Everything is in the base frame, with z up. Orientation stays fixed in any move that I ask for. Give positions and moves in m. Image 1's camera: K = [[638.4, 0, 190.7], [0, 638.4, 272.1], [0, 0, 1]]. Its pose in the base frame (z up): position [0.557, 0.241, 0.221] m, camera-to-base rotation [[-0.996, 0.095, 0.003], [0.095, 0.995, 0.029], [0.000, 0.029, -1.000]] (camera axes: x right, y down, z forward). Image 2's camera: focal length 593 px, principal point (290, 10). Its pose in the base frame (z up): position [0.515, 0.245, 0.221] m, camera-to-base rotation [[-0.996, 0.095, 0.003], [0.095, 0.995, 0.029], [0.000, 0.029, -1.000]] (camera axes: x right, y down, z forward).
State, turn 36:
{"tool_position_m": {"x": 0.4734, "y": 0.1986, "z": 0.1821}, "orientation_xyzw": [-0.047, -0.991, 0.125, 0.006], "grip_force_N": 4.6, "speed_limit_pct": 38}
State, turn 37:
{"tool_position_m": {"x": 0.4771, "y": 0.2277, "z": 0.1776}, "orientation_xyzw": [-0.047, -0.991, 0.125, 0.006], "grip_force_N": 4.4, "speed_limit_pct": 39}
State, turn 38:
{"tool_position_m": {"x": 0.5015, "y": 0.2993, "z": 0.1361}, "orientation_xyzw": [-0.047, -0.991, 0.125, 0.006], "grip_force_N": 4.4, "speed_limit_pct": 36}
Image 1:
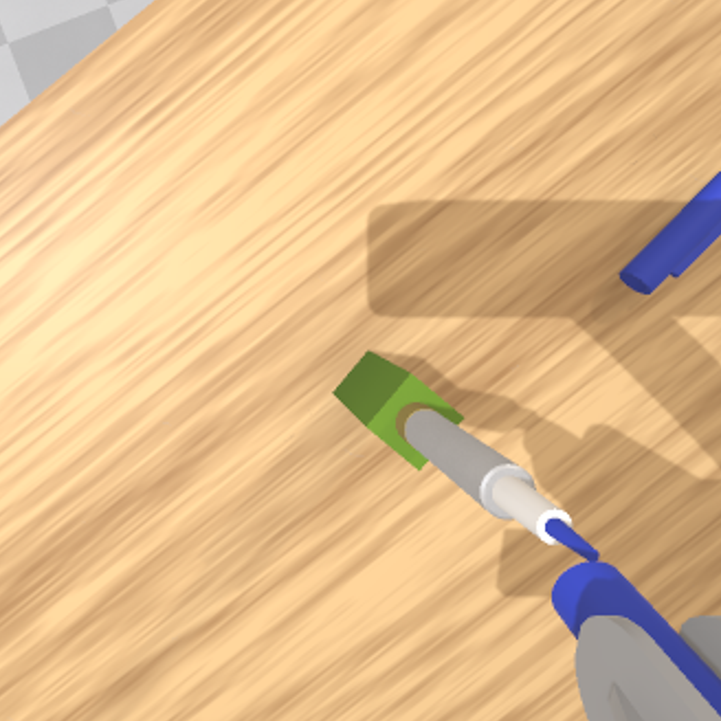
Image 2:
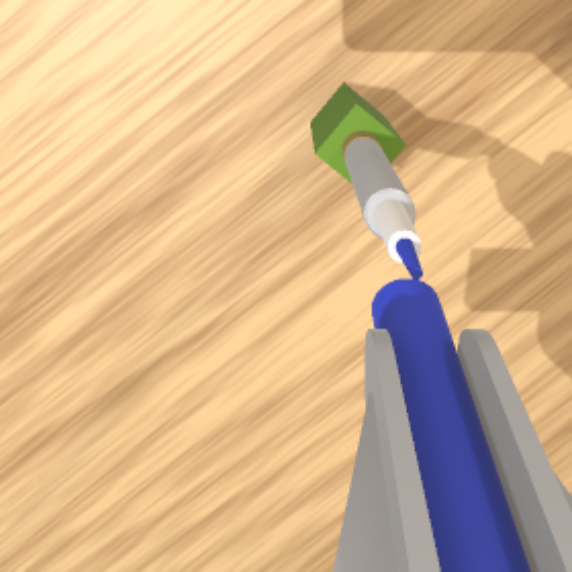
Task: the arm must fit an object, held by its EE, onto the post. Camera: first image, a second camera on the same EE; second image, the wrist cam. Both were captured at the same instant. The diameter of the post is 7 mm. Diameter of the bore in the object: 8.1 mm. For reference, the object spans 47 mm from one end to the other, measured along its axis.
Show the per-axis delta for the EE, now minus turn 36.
{"x": 0.0281, "y": 0.1007, "z": -0.0460}
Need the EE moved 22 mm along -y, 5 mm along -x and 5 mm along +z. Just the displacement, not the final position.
{"x": -0.0050, "y": -0.0220, "z": 0.0050}
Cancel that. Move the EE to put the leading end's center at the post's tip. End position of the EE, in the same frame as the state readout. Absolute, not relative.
{"x": 0.4987, "y": 0.2953, "z": 0.1335}
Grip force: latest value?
4.4 N
